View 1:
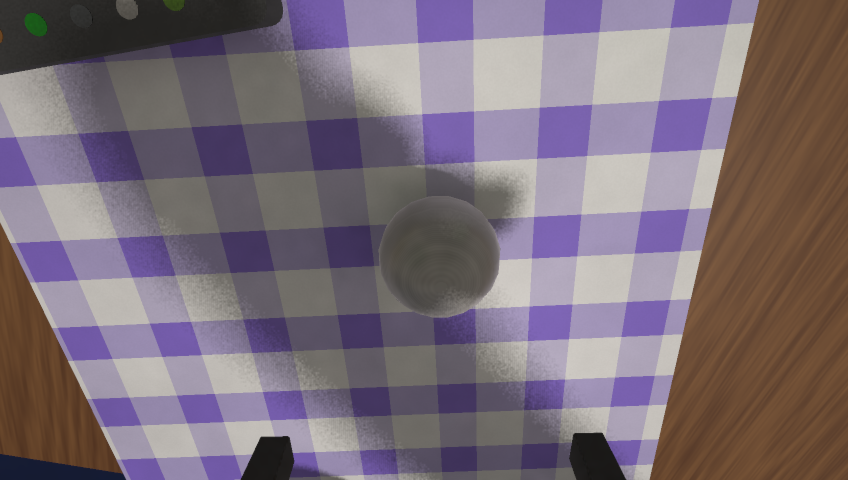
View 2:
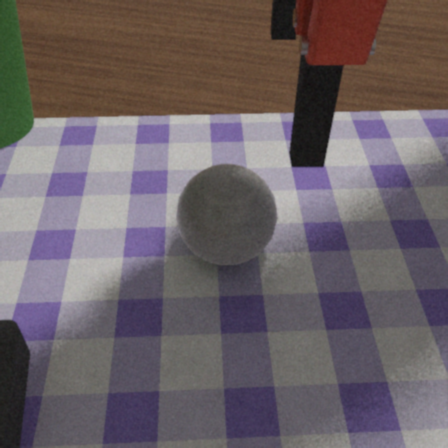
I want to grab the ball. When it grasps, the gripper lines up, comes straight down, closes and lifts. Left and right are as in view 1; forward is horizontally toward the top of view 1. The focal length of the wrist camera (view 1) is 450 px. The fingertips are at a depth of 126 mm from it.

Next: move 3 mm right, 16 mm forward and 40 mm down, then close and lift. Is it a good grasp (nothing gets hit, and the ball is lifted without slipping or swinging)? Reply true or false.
false

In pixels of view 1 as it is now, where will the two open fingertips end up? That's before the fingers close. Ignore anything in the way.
(325, 319) and (551, 316)

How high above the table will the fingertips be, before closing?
55 mm

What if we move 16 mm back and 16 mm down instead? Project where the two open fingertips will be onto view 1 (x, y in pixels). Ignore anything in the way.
(311, 442) and (549, 439)

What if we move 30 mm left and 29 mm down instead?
(226, 377) and (456, 374)

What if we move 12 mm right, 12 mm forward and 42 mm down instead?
(354, 325) and (576, 322)

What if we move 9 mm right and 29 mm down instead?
(342, 377) and (573, 374)

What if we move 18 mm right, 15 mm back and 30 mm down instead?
(369, 408) and (589, 405)

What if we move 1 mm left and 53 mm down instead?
(326, 334) and (528, 332)

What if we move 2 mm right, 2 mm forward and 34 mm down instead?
(324, 362) and (549, 359)
